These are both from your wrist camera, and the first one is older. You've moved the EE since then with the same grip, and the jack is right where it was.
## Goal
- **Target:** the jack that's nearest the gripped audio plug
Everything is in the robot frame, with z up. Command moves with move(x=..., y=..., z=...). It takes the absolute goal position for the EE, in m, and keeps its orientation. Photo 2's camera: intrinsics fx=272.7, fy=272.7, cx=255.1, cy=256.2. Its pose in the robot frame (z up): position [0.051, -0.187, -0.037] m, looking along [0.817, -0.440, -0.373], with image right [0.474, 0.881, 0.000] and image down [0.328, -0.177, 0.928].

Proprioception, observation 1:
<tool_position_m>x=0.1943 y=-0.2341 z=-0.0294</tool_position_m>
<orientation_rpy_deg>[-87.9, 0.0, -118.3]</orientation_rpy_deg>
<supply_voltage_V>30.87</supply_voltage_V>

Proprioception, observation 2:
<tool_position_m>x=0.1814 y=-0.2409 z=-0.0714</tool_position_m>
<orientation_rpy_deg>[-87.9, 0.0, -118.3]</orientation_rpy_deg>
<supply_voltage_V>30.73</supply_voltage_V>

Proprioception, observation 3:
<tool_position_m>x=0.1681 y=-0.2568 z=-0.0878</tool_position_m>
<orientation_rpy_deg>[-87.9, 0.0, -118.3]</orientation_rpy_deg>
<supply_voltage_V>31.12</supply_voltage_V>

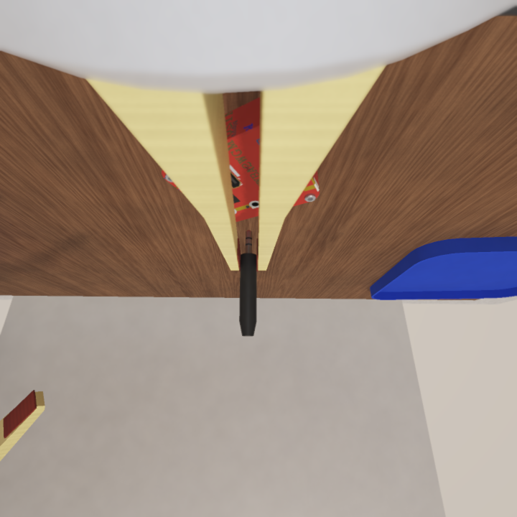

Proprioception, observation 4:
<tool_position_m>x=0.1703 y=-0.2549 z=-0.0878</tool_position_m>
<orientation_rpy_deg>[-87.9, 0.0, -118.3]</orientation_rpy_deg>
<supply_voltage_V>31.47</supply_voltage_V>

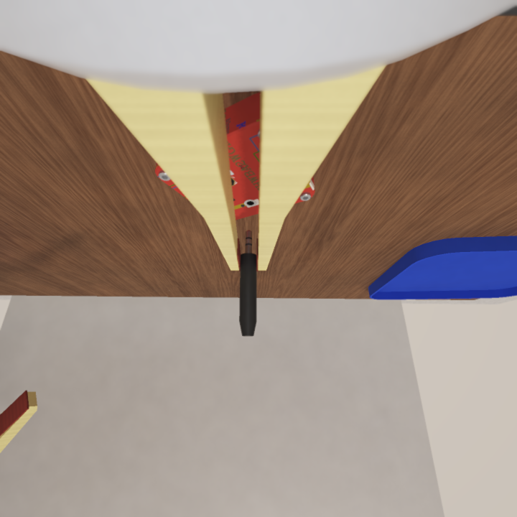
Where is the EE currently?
x=0.1703 y=-0.2549 z=-0.0878
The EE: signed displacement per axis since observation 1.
x=-0.0240 y=-0.0208 z=-0.0584
